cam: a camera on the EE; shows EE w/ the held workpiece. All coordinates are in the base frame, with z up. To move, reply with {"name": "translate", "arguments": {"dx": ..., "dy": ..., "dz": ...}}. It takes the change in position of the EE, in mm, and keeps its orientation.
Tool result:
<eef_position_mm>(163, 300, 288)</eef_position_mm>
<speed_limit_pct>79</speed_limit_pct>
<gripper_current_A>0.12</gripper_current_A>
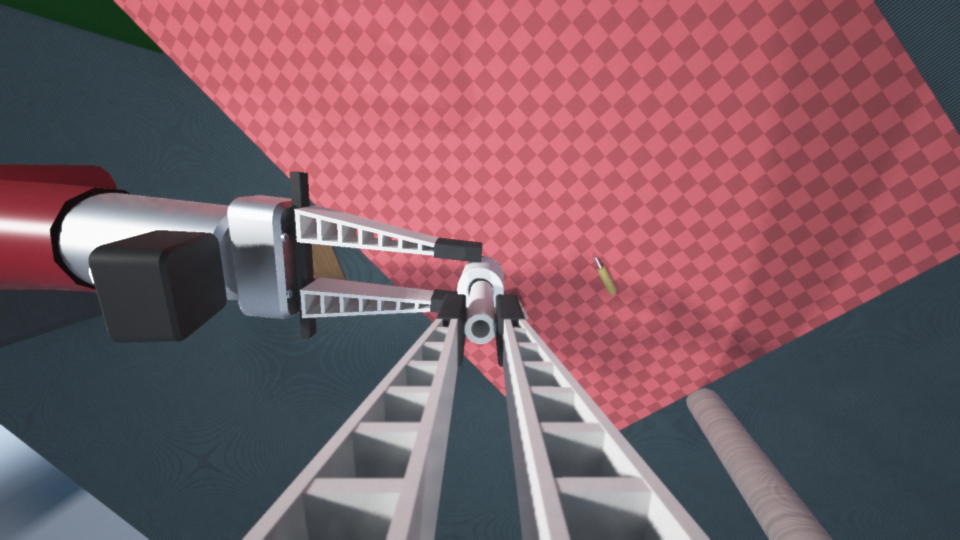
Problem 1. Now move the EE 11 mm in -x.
{"name": "translate", "arguments": {"dx": -11, "dy": 0, "dz": 0}}

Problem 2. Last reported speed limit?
79%
